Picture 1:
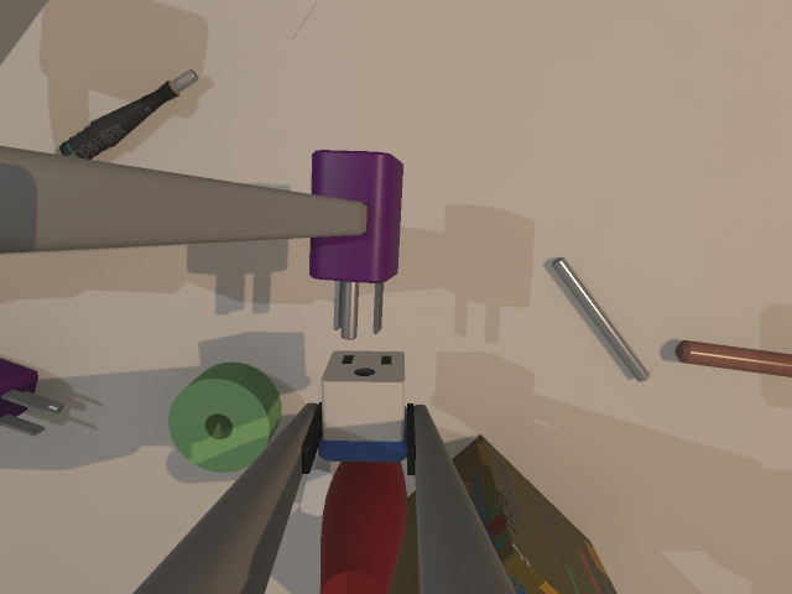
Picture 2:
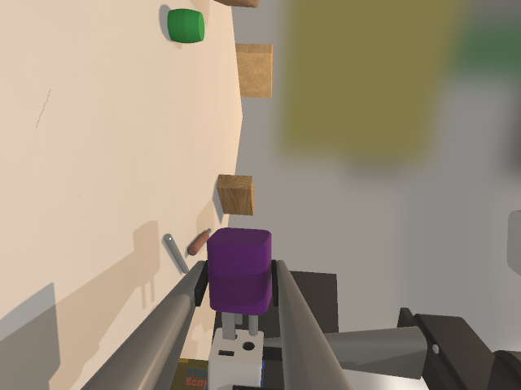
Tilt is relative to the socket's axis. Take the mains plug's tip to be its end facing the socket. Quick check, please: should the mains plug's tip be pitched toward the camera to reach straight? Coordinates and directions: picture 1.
No
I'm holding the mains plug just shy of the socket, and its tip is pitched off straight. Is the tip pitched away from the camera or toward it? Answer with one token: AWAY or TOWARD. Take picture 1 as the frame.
TOWARD
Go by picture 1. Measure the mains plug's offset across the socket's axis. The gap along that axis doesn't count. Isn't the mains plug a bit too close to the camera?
Yes
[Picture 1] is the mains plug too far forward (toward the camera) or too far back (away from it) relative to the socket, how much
too far forward, 2.3 mm
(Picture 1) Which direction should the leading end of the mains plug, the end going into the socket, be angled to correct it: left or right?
right
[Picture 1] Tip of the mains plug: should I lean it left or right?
Right.
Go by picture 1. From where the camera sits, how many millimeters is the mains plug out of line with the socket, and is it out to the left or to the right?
3.8 mm, to the left
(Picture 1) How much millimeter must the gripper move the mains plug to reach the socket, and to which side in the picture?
3.8 mm to the right
